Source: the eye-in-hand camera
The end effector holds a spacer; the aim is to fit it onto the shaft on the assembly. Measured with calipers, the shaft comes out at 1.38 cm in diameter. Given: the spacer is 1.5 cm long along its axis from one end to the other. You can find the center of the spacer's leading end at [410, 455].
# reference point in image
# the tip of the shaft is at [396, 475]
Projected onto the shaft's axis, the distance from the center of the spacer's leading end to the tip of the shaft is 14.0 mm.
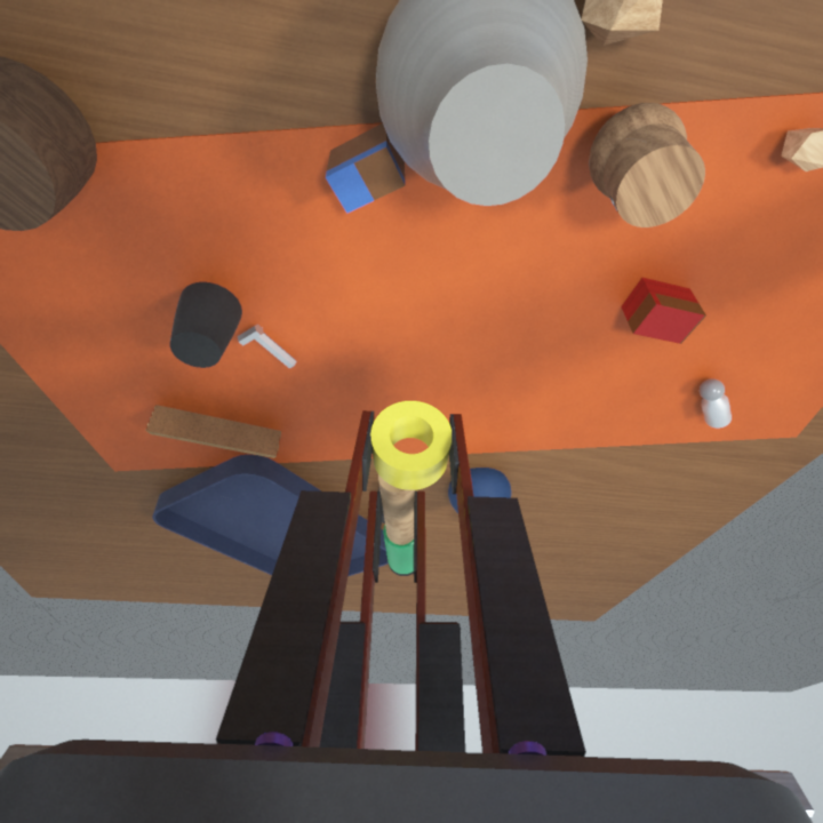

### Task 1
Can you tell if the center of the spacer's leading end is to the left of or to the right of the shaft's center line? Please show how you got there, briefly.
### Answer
Leading end at [410, 455], shaft at [396, 475]
Gap along the axis ≈ 14.0 mm
Pushed straight on, it lands at [411, 474]
Its miss has a component of 14.6 px to the right
Scale that way ≈ 2.68 px/mm
Offset = 14.6 / 2.68 = 5.4 mm
Answer: Right
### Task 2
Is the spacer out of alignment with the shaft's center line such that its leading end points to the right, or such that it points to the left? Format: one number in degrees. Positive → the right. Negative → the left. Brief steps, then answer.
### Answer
Leading end at [410, 455]
10 mm back along its center line: [411, 441]
If it were straight, that would be at [409, 440]
The difference has a component of 1.3 px to the right
At about 2.98 px/mm, that's 1.3 / 2.98 = 0.4 mm
Its tail end leans asin(0.4 / 10) = 2° that way, so its leading end points to the left
Answer: -2
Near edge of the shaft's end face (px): [397, 492]
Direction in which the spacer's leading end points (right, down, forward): [-0.03, 0.54, 0.84]
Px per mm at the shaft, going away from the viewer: 2.4
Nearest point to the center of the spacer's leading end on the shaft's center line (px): [394, 456]
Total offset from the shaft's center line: 5.4 mm
